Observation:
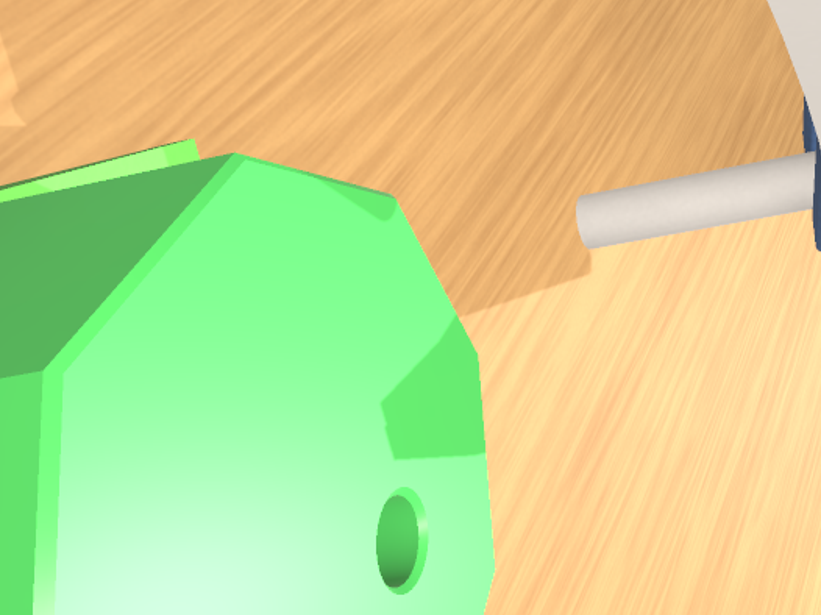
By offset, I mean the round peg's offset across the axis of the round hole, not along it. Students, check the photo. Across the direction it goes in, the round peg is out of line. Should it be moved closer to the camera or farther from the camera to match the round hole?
Closer

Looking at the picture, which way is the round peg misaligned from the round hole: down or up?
Up

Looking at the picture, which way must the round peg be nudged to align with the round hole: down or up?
Down
